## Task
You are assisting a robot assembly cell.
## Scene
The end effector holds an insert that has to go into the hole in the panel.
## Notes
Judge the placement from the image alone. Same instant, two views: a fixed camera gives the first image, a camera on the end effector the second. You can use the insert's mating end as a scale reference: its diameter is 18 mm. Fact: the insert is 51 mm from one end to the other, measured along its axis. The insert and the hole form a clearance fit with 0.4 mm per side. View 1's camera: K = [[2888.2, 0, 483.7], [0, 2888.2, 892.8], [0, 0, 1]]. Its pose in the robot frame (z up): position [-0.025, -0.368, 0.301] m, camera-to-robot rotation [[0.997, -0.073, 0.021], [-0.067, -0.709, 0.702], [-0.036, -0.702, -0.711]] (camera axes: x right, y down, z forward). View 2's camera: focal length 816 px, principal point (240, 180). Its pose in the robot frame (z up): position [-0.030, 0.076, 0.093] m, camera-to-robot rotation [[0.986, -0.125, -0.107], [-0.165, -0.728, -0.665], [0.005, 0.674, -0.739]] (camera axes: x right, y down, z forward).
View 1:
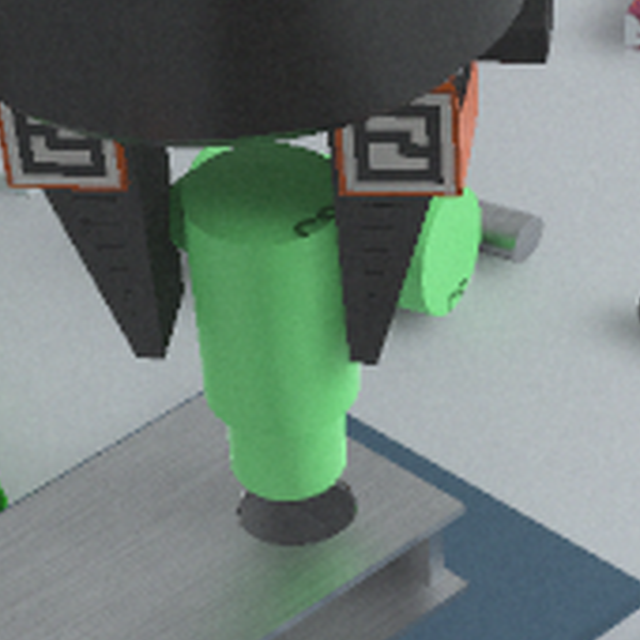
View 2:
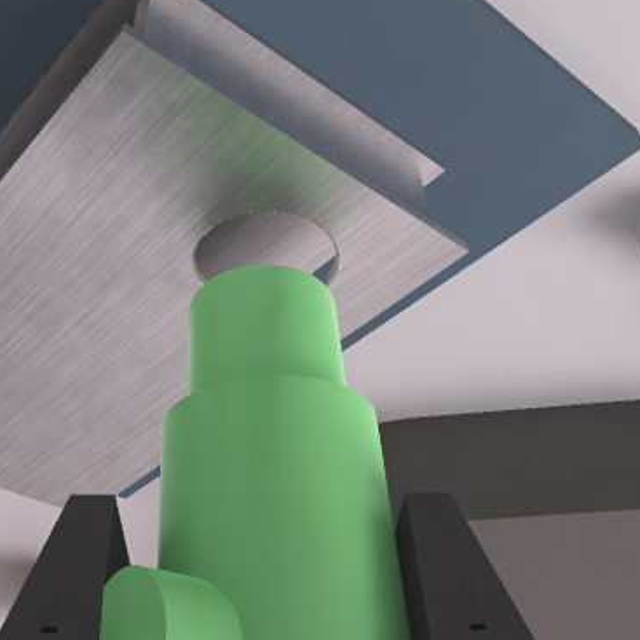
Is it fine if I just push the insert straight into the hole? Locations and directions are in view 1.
Not yet. Tilt the insert's tail end 5.7 deg away from the camera, pivoting on its tip. Shift the insert 0.5 mm right and 1.2 mm towards the camera. Then slide it straight in.

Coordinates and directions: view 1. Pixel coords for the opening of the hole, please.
(297, 507)

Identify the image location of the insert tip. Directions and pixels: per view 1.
(289, 462)

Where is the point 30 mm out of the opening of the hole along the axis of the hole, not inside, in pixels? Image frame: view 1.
(280, 348)

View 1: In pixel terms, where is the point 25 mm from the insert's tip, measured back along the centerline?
(277, 338)

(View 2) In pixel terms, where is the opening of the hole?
(265, 263)

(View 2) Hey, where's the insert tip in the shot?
(261, 305)

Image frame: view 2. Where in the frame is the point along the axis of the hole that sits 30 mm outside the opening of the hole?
(273, 479)

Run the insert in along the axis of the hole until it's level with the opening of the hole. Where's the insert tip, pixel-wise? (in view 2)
(259, 258)

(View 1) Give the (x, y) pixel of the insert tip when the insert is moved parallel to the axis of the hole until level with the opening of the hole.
(293, 503)
